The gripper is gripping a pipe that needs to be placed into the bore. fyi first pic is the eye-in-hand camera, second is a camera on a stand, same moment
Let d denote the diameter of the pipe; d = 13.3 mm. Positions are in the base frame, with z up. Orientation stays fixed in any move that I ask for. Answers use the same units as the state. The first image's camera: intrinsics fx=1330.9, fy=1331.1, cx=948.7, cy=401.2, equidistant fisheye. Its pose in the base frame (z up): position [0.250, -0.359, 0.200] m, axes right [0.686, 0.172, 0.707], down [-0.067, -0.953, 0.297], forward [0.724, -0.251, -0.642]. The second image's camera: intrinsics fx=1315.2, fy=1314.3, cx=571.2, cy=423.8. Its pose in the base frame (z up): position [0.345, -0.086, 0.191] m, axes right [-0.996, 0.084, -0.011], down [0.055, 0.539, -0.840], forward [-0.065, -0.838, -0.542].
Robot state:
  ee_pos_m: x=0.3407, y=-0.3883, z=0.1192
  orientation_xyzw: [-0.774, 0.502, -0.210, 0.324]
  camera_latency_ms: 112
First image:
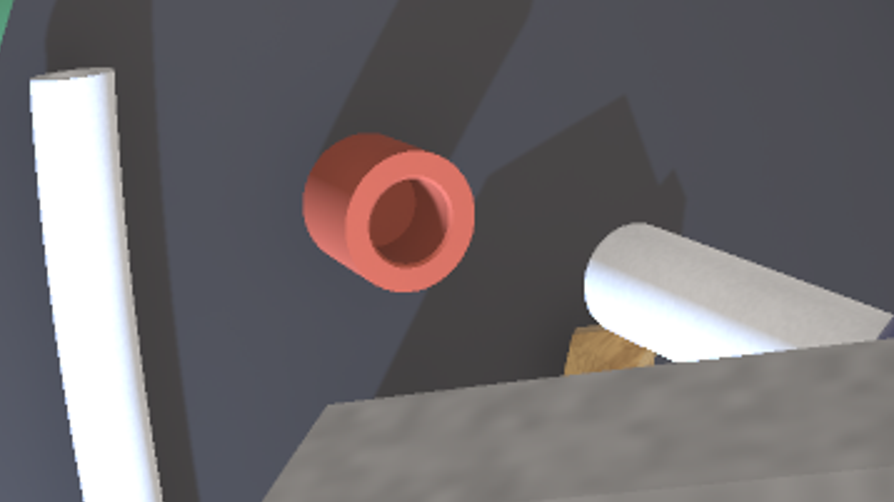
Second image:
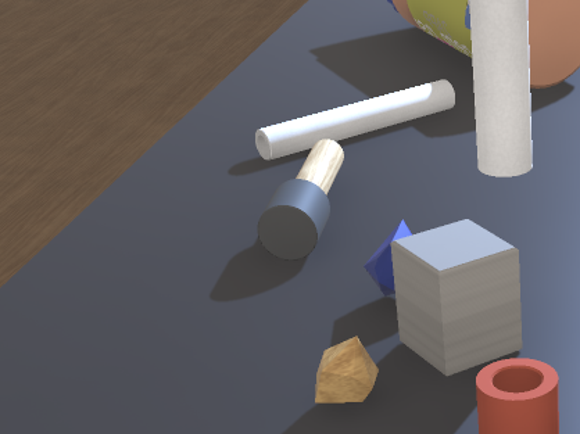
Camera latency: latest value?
112 ms
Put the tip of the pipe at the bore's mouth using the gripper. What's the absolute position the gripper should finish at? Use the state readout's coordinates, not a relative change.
x=0.3397, y=-0.3939, z=0.0556
